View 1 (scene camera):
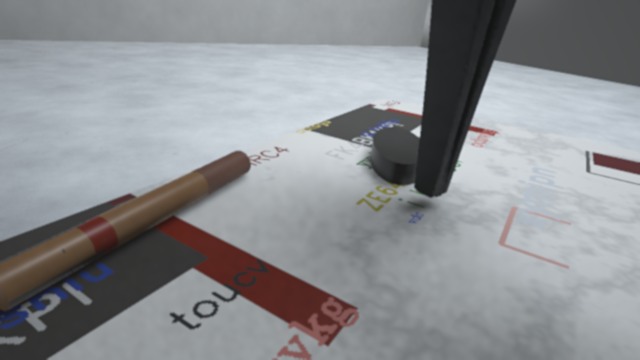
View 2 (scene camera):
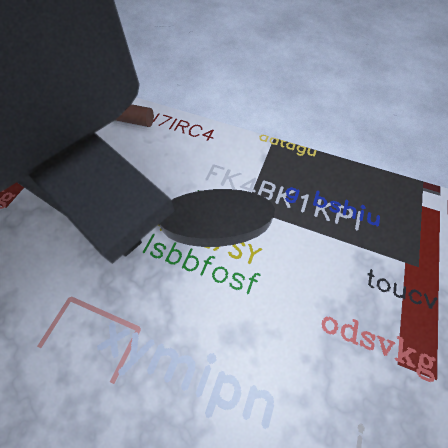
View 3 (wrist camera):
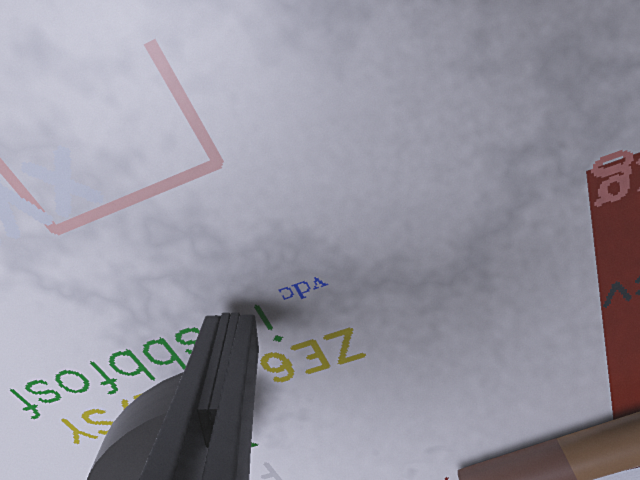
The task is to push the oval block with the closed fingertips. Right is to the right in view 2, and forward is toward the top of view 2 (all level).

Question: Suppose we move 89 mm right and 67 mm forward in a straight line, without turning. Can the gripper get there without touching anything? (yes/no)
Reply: no
